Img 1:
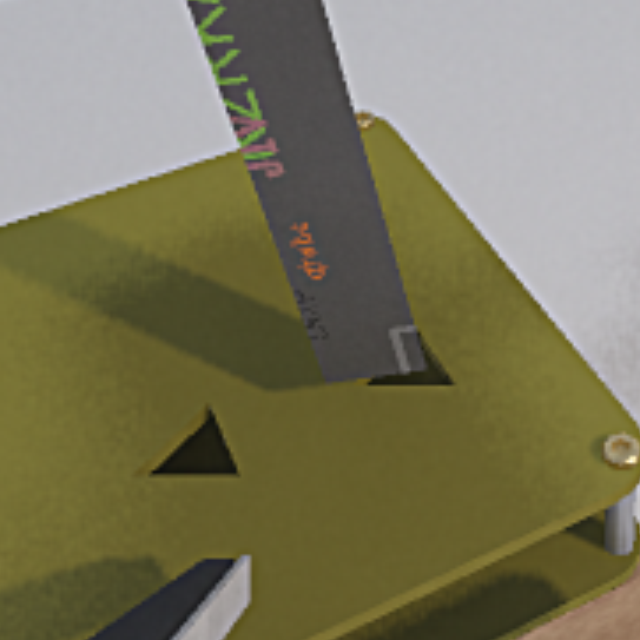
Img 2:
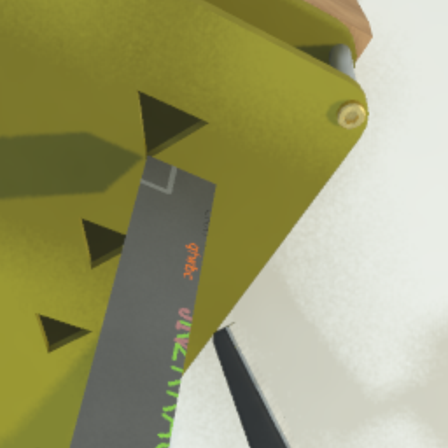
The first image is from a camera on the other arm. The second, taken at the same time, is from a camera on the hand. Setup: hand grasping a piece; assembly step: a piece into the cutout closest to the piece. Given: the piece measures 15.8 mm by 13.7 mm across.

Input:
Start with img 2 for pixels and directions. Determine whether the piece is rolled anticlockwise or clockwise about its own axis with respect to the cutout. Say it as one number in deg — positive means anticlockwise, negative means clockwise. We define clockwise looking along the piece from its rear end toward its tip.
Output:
4
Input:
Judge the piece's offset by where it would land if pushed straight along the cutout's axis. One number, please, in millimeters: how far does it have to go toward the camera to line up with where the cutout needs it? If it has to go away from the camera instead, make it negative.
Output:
+7.8 mm
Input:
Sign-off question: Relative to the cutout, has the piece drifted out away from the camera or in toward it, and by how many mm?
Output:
Out away from the camera, 7.8 mm
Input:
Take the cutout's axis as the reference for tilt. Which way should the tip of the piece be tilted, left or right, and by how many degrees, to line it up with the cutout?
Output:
Left, 7 degrees
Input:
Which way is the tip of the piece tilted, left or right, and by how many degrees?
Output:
Right, 7 degrees
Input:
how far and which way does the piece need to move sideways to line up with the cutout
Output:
2.9 mm left
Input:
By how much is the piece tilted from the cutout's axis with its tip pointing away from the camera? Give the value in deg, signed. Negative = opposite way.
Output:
-1
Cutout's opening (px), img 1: [406, 363]
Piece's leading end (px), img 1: [378, 356]
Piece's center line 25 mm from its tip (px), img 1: [337, 228]
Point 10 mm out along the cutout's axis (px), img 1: [399, 320]
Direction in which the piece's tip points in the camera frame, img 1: [0.16, 0.77, 0.62]
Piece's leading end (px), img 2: [174, 185]
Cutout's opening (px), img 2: [164, 125]
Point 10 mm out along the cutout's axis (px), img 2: [162, 153]
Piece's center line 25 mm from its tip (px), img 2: [156, 265]
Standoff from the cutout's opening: 10.0 mm
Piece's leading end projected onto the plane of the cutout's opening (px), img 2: [175, 157]
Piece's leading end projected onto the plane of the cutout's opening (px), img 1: [386, 399]
